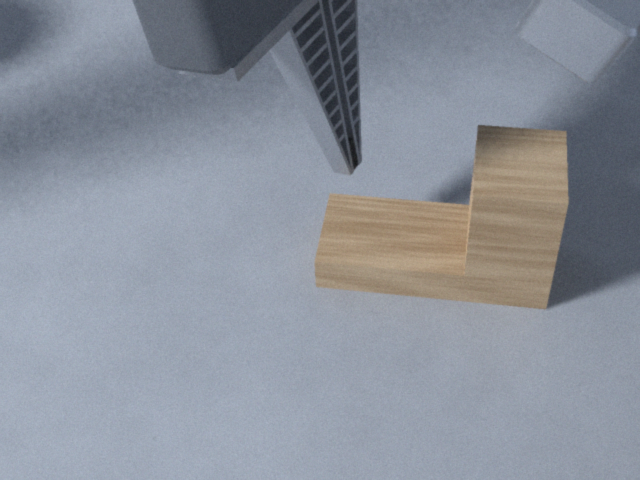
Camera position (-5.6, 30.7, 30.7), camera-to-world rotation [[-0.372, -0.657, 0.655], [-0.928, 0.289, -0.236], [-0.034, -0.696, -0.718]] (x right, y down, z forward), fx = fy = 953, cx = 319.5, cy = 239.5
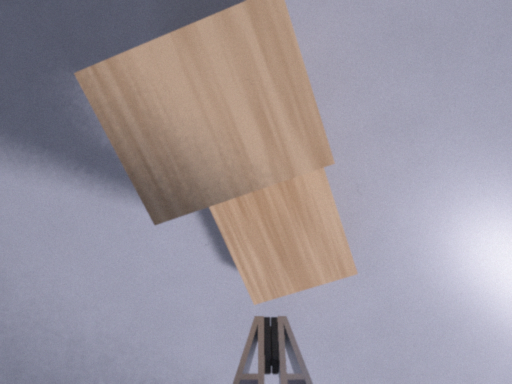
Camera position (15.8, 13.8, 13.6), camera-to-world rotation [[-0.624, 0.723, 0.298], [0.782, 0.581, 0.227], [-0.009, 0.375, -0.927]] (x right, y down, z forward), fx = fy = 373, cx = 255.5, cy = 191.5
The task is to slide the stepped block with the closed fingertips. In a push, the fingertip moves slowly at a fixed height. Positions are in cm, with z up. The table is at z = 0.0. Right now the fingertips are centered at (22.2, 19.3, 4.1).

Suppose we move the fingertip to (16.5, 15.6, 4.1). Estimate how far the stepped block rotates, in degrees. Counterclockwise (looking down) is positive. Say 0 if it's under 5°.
13

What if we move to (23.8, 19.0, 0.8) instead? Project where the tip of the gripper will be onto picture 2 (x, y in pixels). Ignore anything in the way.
(236, 287)

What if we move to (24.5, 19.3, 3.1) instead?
(229, 344)

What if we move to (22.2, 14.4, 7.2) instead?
(95, 312)

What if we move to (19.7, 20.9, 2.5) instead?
(347, 271)
